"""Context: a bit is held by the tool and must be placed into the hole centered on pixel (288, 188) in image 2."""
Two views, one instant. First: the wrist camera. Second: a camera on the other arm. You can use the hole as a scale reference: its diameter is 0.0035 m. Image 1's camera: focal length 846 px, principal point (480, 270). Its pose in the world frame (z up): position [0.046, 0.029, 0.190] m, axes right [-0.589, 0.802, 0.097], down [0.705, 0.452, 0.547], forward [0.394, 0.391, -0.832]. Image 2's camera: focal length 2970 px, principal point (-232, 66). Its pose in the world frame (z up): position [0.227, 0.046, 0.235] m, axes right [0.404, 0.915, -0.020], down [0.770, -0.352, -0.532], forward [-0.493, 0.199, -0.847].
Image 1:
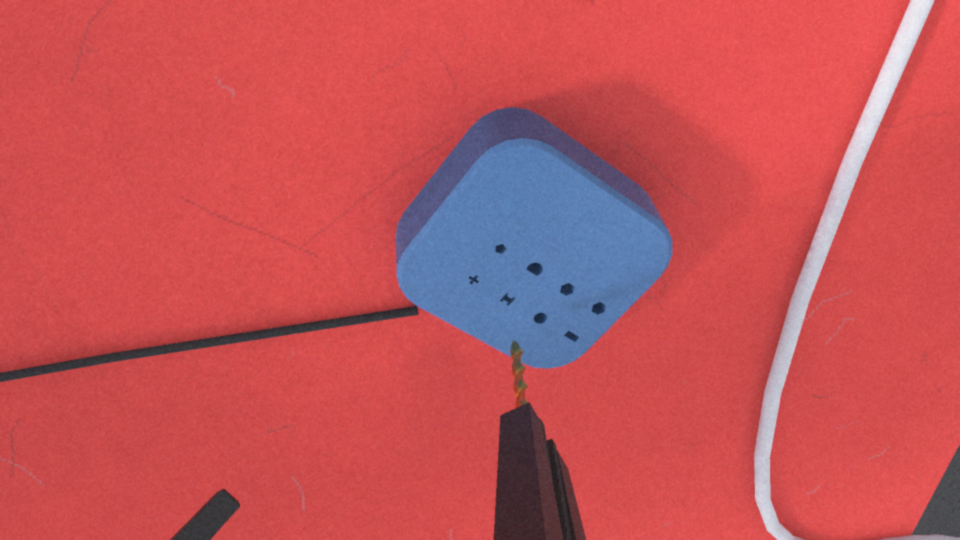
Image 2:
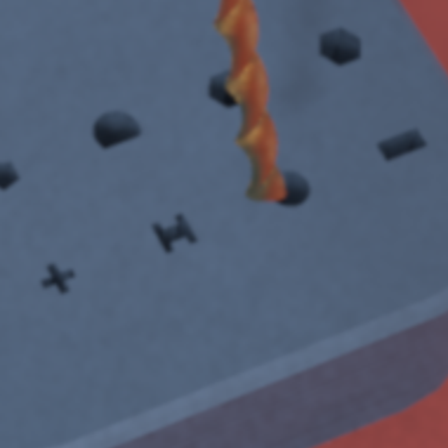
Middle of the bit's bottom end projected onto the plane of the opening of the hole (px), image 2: (249, 258)
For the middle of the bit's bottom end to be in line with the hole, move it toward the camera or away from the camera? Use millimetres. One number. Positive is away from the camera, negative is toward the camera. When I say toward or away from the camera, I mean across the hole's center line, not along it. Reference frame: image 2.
7.4
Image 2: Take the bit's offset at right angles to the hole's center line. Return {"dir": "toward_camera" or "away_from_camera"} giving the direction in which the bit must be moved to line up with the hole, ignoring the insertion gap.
{"dir": "away_from_camera"}
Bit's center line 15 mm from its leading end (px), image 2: (247, 93)
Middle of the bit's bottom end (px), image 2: (265, 194)
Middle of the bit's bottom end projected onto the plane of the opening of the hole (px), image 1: (510, 319)
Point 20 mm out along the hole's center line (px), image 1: (553, 368)
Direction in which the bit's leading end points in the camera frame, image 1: [-0.01, -0.38, 0.92]
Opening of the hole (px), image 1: (540, 318)
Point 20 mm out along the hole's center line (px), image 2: (322, 60)
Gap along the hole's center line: 10.7 mm
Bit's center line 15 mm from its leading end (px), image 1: (519, 376)
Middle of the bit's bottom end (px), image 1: (516, 346)
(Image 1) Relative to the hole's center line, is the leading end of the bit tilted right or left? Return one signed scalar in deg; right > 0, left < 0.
2
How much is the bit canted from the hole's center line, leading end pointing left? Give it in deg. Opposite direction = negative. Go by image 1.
-2
